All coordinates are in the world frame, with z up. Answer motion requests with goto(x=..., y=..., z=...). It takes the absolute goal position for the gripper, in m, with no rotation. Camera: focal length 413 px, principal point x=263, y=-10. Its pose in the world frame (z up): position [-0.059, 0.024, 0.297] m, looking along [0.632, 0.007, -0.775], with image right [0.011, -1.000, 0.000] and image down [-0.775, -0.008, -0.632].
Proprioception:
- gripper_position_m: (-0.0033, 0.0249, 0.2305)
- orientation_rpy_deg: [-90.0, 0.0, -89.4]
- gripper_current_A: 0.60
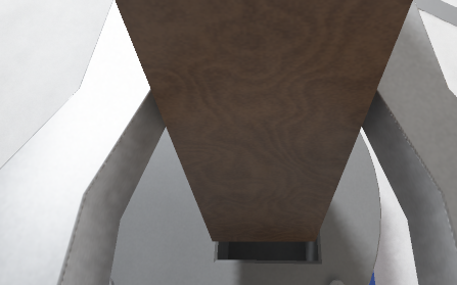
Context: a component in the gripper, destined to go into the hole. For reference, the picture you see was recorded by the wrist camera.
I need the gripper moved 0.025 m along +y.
goto(x=-0.0033, y=0.0499, z=0.2305)
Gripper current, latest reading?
0.60 A
